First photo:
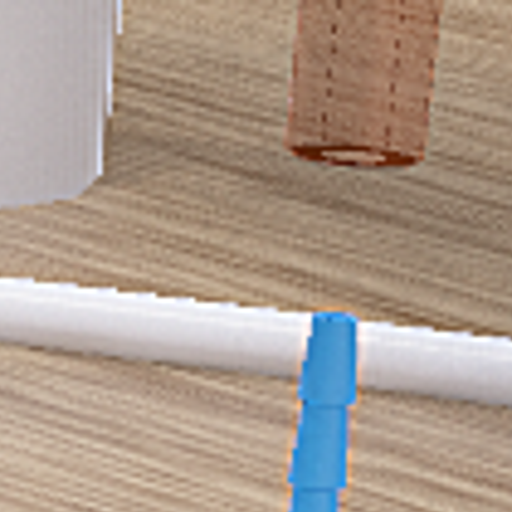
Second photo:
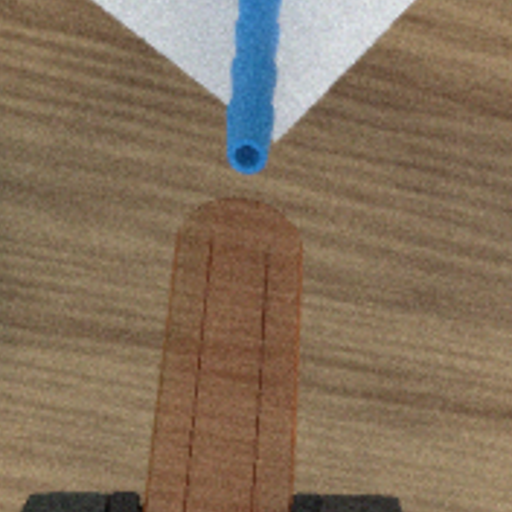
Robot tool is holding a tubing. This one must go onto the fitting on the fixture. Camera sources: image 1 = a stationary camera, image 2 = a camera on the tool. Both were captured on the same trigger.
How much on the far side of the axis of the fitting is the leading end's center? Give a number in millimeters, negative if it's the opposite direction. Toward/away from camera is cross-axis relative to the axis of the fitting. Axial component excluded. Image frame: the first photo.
0.0
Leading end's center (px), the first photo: (353, 156)
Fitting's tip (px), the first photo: (335, 316)
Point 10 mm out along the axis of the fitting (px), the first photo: (351, 176)
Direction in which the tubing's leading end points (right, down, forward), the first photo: [-0.06, 0.94, 0.34]
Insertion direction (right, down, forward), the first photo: [-0.06, 0.94, 0.34]
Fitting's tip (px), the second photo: (247, 156)
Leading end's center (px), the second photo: (239, 248)
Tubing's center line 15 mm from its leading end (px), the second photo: (228, 389)
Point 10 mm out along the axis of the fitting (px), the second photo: (240, 236)
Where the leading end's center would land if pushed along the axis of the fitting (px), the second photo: (247, 156)
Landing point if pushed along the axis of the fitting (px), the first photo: (335, 316)
